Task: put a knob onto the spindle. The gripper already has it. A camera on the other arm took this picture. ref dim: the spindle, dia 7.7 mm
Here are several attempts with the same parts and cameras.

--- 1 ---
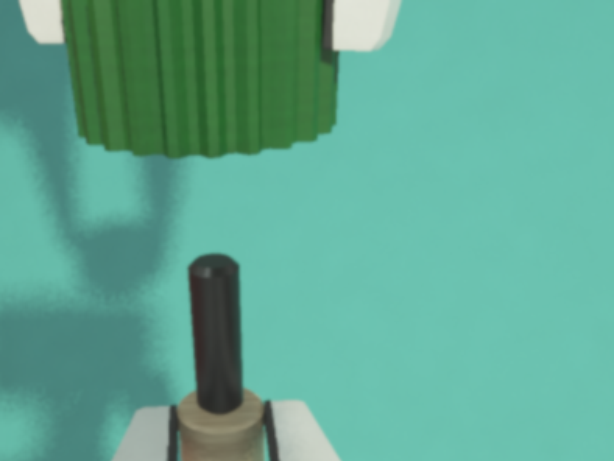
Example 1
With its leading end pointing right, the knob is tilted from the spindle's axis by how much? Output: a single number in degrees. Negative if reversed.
-0.3
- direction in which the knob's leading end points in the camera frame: [0.03, 0.85, 0.52]

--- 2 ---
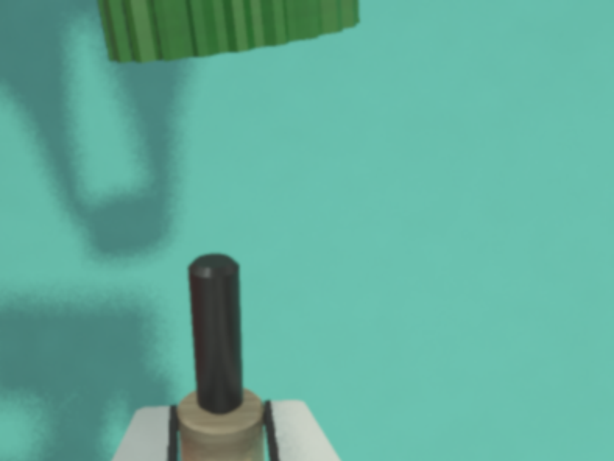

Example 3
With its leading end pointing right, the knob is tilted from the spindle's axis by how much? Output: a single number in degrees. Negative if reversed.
5.7
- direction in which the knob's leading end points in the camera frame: [0.13, 0.87, 0.48]

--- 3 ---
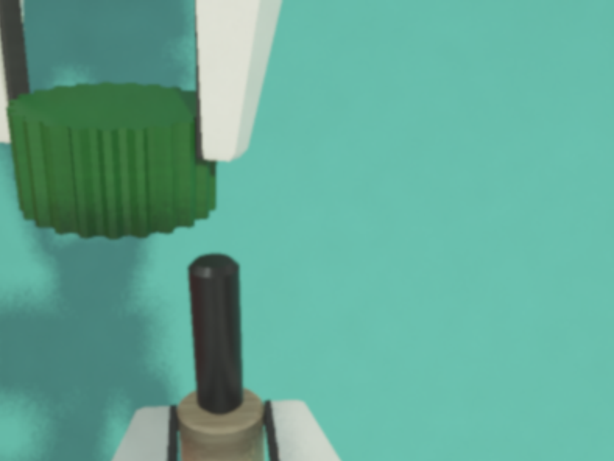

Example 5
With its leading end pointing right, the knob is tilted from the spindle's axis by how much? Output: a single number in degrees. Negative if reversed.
-3.2
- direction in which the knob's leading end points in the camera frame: [-0.02, 0.84, 0.54]

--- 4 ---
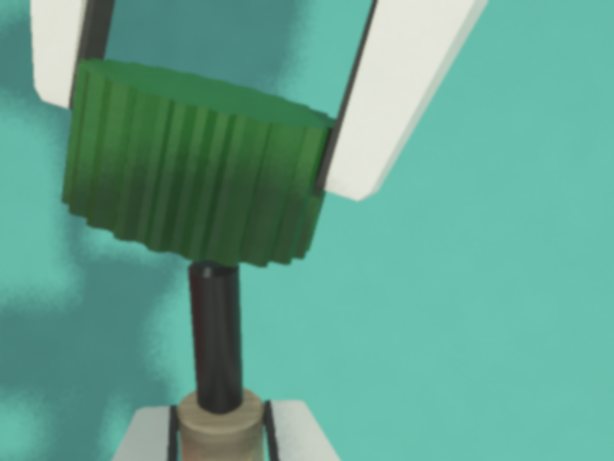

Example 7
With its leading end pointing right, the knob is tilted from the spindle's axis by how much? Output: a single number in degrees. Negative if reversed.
-15.0
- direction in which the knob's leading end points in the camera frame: [-0.22, 0.87, 0.44]

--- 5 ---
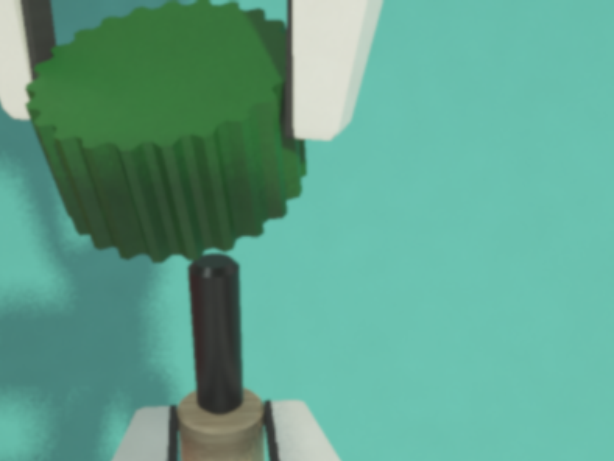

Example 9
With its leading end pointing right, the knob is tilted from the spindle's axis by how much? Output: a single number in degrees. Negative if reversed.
7.0
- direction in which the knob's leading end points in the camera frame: [0.13, 0.62, 0.78]

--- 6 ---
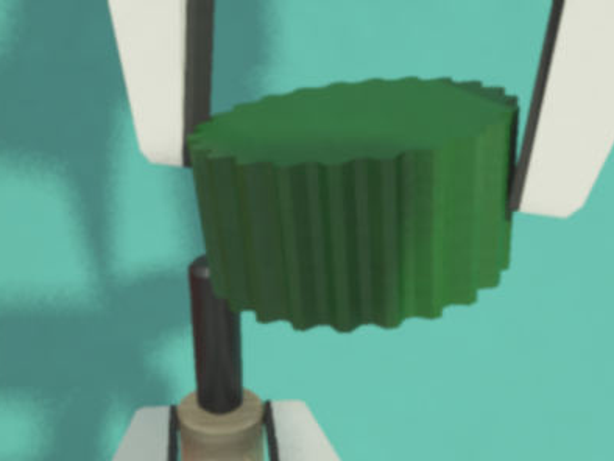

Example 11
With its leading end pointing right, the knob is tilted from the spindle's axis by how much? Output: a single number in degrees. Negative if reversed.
5.8
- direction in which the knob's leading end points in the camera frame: [0.14, 0.84, 0.52]

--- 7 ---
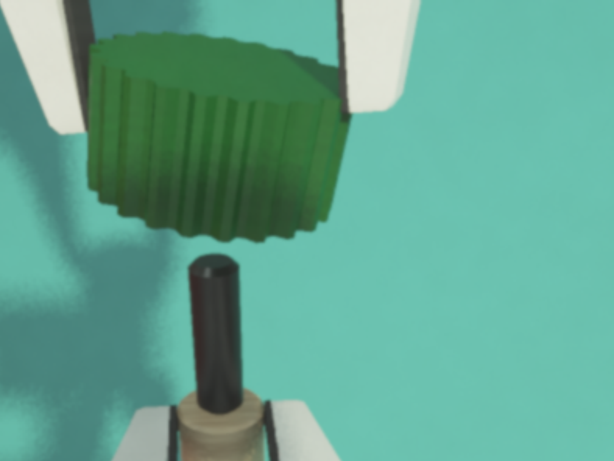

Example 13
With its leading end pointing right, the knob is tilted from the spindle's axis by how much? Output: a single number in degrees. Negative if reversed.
-9.5
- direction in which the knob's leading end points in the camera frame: [-0.13, 0.81, 0.57]

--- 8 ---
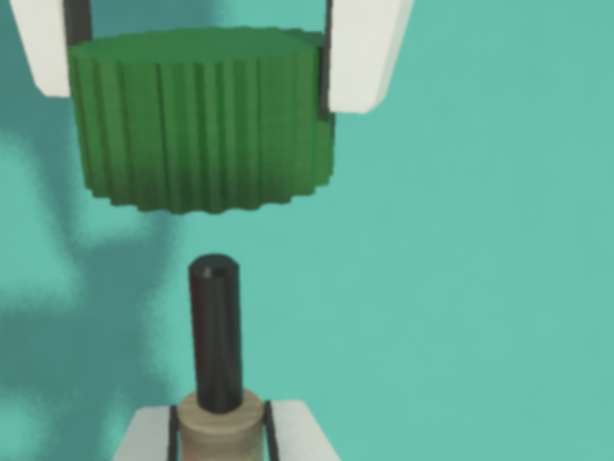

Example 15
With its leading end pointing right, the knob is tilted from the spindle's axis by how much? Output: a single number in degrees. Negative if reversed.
0.0
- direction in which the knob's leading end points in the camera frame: [0.03, 0.85, 0.52]
